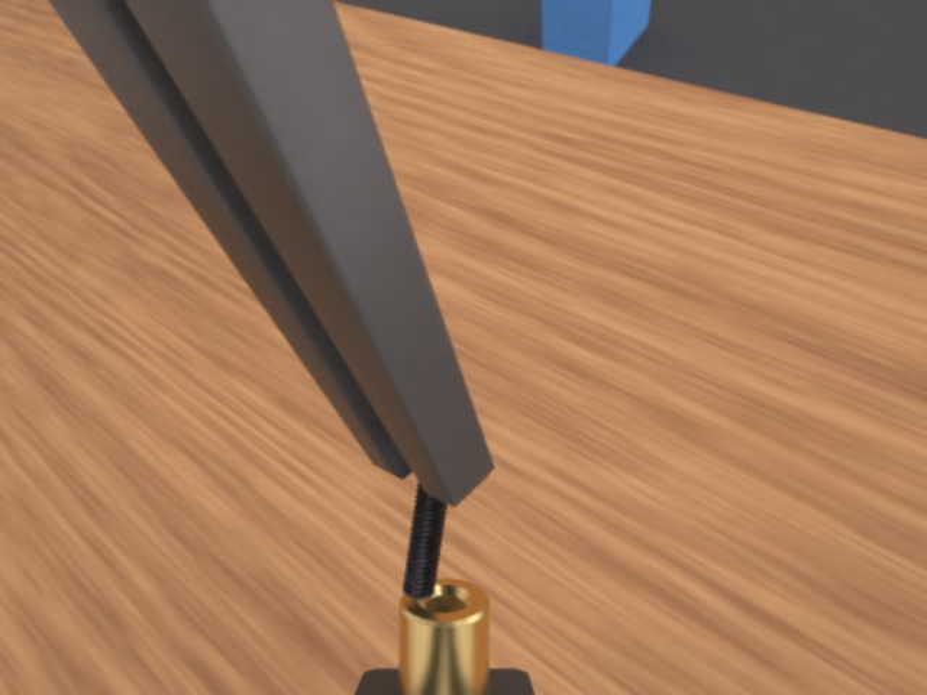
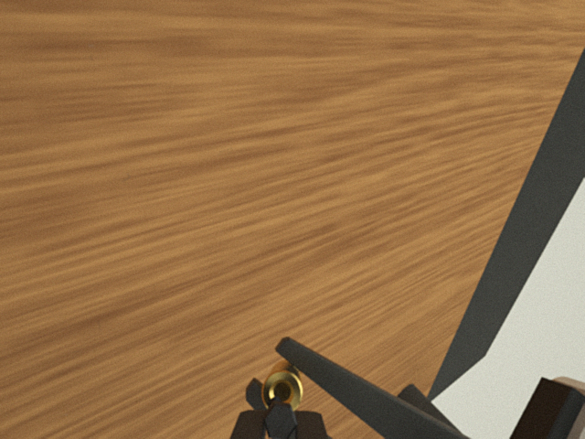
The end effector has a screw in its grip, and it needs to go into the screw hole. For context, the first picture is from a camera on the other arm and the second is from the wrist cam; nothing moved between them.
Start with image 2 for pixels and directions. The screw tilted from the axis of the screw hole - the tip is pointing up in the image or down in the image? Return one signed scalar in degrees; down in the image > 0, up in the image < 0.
+5
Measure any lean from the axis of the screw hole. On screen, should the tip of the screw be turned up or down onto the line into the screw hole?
up
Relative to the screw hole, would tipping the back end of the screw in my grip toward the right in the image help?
No
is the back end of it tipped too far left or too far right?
right
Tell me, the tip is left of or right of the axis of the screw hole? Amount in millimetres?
Left, 1.7 mm
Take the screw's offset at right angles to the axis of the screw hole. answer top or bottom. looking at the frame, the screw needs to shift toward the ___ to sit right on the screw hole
top
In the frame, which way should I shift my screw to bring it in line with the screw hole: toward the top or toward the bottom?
top
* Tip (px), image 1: (418, 591)
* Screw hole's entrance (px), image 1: (444, 598)
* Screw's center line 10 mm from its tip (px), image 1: (430, 511)
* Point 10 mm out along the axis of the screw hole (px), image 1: (445, 515)
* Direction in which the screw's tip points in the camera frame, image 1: [-0.15, 0.99, 0.09]
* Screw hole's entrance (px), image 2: (281, 392)
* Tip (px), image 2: (275, 404)
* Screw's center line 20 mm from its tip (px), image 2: (279, 420)
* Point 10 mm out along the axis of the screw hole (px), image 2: (279, 401)
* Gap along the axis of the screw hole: 1.0 mm
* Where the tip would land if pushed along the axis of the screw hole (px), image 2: (275, 403)
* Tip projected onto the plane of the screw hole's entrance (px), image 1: (418, 599)
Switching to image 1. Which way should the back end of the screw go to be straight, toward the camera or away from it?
Away from the camera, by 3°.
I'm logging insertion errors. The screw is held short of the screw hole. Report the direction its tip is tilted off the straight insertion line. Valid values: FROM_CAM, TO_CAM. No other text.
FROM_CAM
